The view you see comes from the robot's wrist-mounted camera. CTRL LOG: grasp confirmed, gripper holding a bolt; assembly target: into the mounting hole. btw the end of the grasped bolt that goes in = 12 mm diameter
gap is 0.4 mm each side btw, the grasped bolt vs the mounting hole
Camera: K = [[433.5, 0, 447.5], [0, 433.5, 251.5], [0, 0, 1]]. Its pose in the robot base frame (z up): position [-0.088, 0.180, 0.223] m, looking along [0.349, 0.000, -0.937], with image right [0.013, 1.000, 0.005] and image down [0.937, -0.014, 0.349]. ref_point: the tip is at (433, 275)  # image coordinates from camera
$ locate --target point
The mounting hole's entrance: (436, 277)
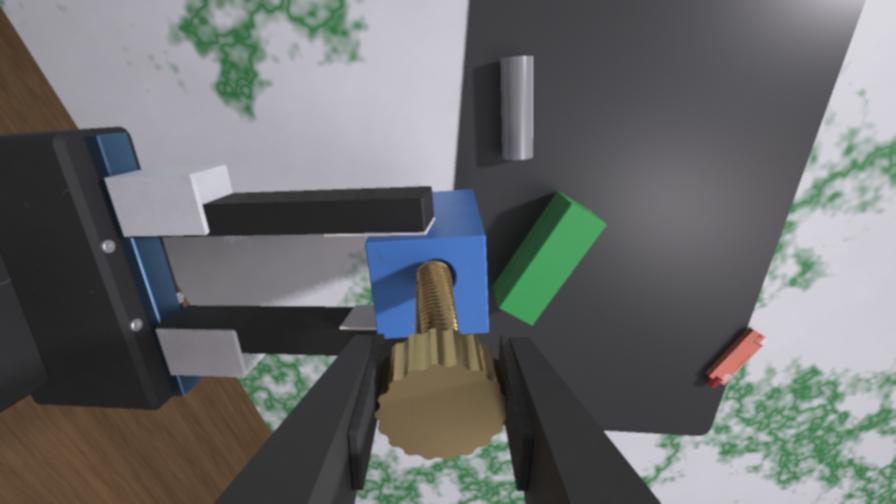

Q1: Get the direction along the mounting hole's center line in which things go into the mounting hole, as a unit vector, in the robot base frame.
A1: [0.00, 0.00, -1.00]
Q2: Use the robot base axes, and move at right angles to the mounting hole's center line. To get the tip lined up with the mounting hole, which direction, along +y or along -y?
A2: +y
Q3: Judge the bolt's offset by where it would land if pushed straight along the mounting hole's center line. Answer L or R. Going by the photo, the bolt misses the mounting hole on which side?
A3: L
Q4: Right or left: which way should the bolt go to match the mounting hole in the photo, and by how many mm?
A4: Right, 1.0 mm
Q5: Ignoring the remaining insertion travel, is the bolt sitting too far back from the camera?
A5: No.
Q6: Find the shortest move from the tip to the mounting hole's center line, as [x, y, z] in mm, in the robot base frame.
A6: [1.6, 0.9, 0.0]
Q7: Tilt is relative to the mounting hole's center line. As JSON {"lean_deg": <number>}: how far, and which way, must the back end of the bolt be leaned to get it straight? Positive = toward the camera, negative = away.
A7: {"lean_deg": 7}
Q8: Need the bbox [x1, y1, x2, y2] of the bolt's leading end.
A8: [416, 260, 450, 290]
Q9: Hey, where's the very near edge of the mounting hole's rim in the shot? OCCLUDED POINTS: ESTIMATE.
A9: (437, 260)
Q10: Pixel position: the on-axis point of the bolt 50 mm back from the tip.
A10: (440, 382)
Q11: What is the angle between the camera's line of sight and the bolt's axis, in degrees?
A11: 30 deg
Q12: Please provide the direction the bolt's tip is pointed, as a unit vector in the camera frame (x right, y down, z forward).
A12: [-0.06, -0.46, 0.89]
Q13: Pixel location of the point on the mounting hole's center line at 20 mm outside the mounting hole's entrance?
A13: (435, 304)
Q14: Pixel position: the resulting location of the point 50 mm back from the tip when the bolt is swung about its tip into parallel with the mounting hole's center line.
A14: (427, 362)
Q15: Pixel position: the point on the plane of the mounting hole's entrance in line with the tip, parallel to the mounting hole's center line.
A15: (433, 273)
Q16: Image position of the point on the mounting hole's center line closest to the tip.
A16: (436, 279)
